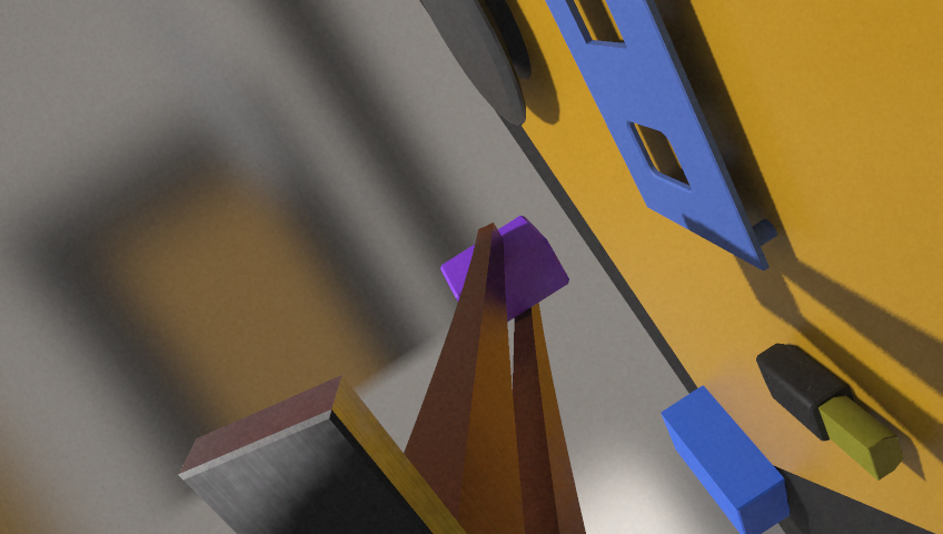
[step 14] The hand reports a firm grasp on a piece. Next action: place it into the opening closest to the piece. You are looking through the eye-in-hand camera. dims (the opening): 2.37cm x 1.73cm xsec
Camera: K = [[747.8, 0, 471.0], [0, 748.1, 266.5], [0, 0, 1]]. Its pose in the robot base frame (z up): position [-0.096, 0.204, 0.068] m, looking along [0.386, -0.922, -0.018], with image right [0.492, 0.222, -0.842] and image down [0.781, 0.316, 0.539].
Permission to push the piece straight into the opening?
No. Roll the piece 2.4 degrees counterclockwise, as seen from its rear end. Shift the piece 4.1 mm toward the top of the picture and 1.2 mm to the far side. Then push it straight in.

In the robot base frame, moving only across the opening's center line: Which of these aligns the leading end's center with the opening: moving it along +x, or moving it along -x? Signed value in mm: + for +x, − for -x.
-3.3

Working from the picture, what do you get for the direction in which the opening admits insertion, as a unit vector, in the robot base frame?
[0.00, 0.00, -1.00]

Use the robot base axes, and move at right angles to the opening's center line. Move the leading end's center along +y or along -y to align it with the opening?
-y

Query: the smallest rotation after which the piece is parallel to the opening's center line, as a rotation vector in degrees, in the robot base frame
[-1, 0, 0]

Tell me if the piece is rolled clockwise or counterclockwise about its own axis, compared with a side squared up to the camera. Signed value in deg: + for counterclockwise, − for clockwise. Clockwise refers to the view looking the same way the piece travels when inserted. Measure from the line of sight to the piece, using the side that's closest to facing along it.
-26.8
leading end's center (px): [546, 246]
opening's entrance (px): [657, 156]
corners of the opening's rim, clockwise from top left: [625, 121], [665, 134], [692, 194], [650, 174]
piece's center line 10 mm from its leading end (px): [513, 267]
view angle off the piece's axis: 84.4 degrees
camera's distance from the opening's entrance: 20.2 cm
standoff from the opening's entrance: 37.2 mm
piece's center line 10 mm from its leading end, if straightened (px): [513, 267]
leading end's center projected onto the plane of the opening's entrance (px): [667, 169]
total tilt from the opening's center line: 1.1 degrees
